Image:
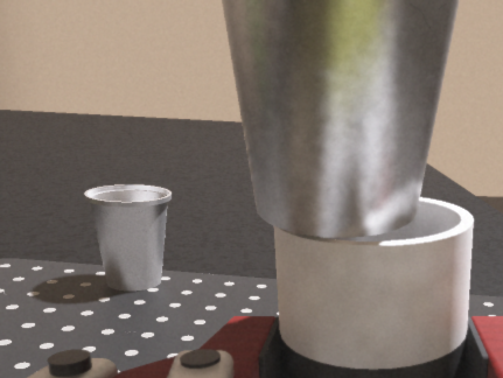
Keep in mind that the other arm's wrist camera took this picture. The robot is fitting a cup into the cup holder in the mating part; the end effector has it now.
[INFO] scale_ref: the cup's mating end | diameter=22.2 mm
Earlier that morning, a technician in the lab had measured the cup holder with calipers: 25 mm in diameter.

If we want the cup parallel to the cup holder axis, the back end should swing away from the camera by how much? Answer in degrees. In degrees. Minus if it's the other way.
6
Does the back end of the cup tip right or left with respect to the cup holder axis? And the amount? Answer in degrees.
right, 2 deg
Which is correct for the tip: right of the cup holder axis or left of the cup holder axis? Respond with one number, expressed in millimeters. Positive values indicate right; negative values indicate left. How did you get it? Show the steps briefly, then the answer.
Tip at [337, 206], cup holder at [373, 216]
Gap along the axis ≈ 1.6 mm
Pushed straight in, it lands at [337, 218]
Its miss has a component of 36.1 px left
Scale that way ≈ 7.07 px/mm
Offset = 36.1 / 7.07 = 5.1 mm
=> -5.1
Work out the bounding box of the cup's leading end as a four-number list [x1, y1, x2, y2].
[256, 182, 416, 237]
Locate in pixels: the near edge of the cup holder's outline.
[376, 241]
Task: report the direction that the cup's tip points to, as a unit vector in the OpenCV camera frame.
[-0.04, 0.89, 0.45]
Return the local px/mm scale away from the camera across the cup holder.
1.8
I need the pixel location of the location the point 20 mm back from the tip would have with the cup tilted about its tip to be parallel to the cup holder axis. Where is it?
[334, 54]
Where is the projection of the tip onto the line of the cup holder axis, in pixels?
[373, 205]
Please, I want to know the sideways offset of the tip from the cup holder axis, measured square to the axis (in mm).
5.2 mm
